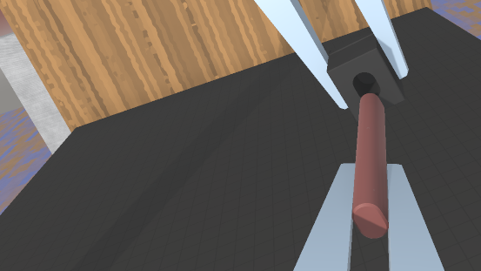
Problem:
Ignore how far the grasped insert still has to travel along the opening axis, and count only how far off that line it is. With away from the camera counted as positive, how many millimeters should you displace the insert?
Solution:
-9.0 mm

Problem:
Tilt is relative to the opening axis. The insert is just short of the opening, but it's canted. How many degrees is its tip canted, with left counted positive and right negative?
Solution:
-2°

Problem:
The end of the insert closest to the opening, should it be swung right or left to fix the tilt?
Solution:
It should be swung left.

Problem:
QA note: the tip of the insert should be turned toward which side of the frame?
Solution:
Left

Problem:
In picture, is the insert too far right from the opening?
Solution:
Yes

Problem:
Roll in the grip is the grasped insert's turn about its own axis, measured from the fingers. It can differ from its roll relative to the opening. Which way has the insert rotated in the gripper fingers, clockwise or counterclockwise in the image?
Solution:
Counterclockwise

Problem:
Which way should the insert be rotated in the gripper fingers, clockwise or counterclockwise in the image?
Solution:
Clockwise

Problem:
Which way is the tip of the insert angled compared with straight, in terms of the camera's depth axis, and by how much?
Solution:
Away from the camera, 4°
